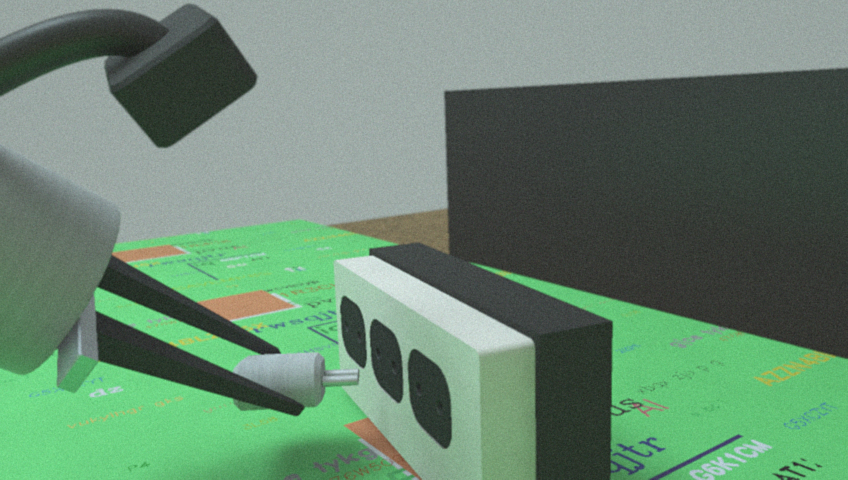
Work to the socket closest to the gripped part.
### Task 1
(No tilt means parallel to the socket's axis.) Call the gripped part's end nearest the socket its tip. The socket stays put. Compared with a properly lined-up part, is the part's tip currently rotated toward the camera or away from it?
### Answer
The tip is rotated 17.3° toward the camera.
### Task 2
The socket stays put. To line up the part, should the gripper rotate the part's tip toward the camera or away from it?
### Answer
Rotate the tip 17.3° away from the camera.
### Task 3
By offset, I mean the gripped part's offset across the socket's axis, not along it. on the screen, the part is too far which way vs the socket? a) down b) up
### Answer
a
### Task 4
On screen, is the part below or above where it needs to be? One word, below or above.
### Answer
below
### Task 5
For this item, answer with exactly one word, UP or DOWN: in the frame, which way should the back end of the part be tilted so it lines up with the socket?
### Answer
DOWN
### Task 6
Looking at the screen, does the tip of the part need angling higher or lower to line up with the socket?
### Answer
Higher
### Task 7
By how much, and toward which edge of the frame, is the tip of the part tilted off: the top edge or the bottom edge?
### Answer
7.9° toward the bottom edge
